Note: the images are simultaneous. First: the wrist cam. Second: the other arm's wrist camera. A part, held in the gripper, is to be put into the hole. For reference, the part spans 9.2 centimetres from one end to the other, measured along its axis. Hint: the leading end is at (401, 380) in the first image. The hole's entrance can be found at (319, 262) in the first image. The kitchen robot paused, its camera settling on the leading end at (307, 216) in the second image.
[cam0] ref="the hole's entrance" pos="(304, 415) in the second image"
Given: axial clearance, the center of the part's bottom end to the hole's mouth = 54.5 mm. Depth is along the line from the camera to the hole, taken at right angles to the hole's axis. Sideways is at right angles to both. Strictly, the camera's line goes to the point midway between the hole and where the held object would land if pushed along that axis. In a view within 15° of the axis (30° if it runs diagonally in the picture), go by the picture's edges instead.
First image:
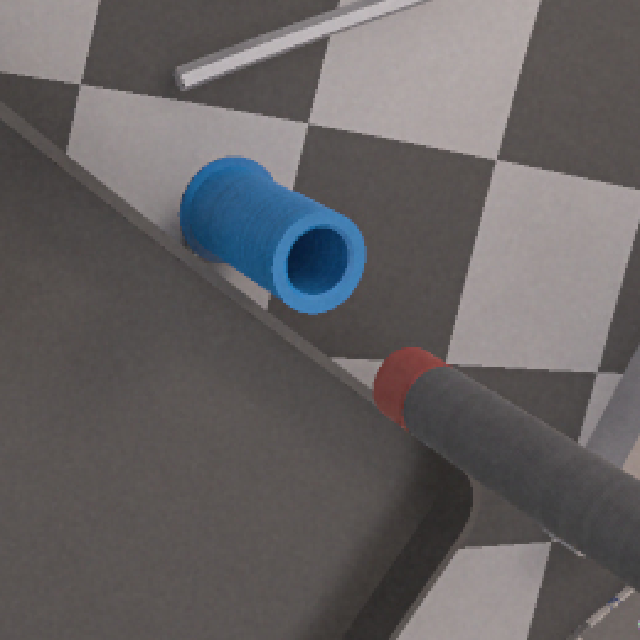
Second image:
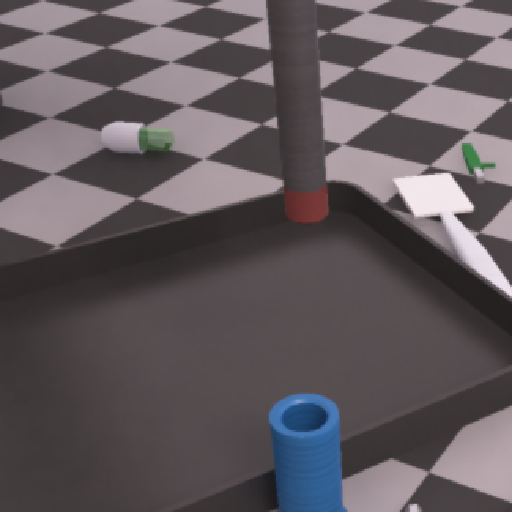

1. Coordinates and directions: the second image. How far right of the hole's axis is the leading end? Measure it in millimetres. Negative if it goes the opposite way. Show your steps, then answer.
Leading end at (307, 216), hole at (304, 415)
Gap along the axis ≈ 54.5 mm
Pushed straight in, it lands at (317, 384)
Its miss has a component of 15.8 px right
Scale that way ≈ 3.5 px/mm
Offset = 15.8 / 3.5 = 4.5 mm
So: 4.5

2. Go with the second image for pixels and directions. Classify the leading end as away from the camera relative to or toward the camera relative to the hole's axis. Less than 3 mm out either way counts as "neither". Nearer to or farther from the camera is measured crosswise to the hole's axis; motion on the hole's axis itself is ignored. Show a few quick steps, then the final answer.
The second image: leading end at (307, 216), hole at (304, 415)
The first image: leading end at (401, 380), hole at (319, 262)
Let g be the gap along the axis, d the offset away from the second image's camera, and s the offset to the right in the second image
s ≈ 4.5 mm
In the second image it looks 50.8 mm out along the axis: 0.77 g + 0.63 d - 0.01 s = 50.8
In the first image it looks 18.4 mm out along the axis: 0.52 g - 0.49 d - 0.7 s = 18.4
Solving: g = 54.6 mm, d = 14.0 mm
So: Away

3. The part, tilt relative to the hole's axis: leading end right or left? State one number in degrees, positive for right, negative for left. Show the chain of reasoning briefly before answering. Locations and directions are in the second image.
Leading end at (307, 216)
30 mm back along its center line: (298, 99)
If it were straight, that would be at (300, 99)
The difference has a component of 1.7 px left
At about 4.3 px/mm, that's 1.7 / 4.3 = 0.4 mm
Its back end leans asin(0.4 / 30) = 1° that way, so its leading end points right
So: 1
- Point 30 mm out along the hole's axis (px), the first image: (401, 309)
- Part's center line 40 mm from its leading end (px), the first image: (579, 496)
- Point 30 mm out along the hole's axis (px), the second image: (297, 326)
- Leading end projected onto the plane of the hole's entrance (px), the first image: (249, 277)

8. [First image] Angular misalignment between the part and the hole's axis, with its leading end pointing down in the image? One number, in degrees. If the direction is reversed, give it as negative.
0
